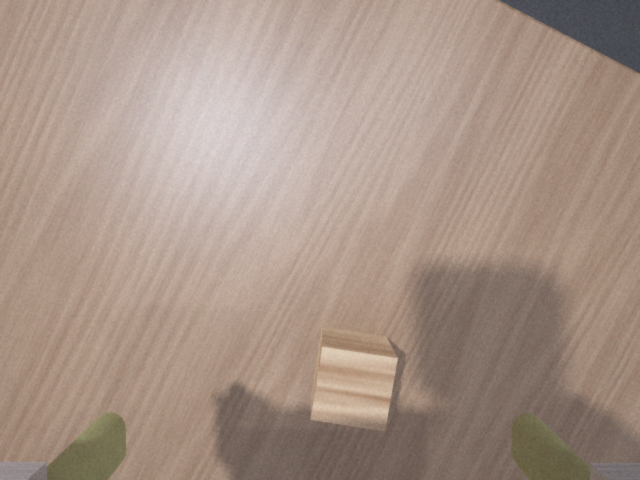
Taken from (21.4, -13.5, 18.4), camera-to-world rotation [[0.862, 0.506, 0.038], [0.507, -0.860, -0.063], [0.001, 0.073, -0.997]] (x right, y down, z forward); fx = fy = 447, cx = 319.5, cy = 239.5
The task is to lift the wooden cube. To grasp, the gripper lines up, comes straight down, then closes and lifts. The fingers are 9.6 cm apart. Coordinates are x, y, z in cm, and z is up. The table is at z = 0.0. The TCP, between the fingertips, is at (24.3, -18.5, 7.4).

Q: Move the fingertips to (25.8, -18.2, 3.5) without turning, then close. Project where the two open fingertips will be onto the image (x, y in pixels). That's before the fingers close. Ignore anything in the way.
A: (218, 391) and (499, 391)

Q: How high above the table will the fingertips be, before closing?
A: 3.5 cm

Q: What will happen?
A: The fingers miss it, and close on air.
